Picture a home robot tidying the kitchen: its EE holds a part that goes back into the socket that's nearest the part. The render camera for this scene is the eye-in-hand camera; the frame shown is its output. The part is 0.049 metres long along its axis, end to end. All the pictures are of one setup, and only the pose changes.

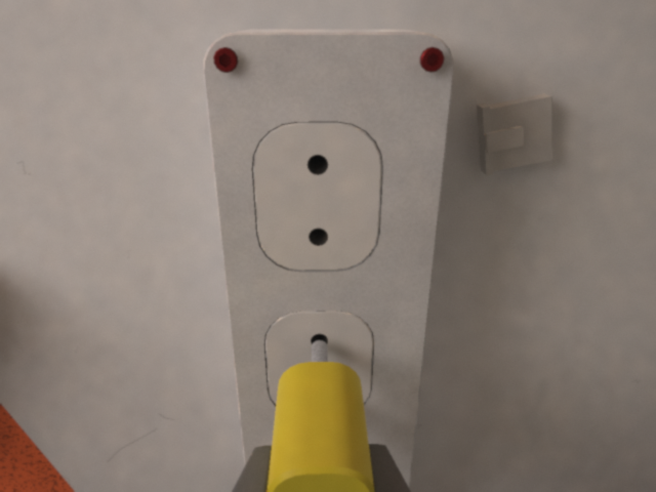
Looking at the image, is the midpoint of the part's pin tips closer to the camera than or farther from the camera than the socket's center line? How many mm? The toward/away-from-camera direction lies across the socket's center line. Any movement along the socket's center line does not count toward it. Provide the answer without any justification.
0.0 mm

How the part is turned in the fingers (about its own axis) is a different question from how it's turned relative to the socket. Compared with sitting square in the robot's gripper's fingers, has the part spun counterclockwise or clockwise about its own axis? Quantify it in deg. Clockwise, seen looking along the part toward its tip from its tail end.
0°

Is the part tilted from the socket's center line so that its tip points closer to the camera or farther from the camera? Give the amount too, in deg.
0°

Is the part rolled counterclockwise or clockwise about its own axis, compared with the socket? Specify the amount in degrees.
0°

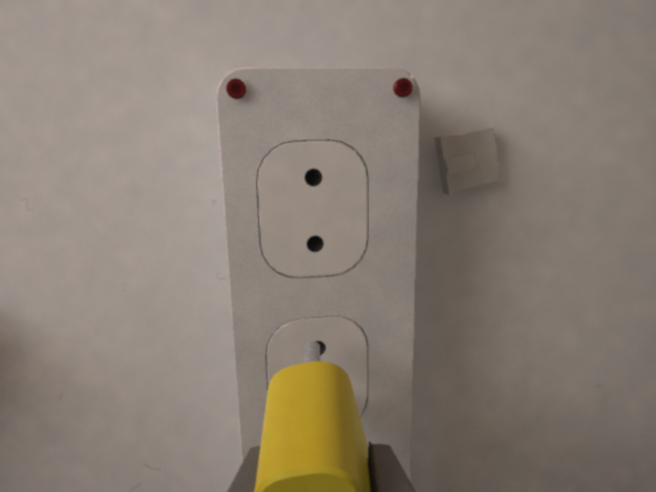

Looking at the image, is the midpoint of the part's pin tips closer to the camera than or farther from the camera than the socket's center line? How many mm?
closer, 5.6 mm

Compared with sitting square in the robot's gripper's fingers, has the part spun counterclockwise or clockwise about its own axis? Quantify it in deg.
counterclockwise, 13°

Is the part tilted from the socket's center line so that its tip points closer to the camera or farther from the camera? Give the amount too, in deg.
closer, 10°

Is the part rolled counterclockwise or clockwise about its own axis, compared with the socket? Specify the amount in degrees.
counterclockwise, 13°
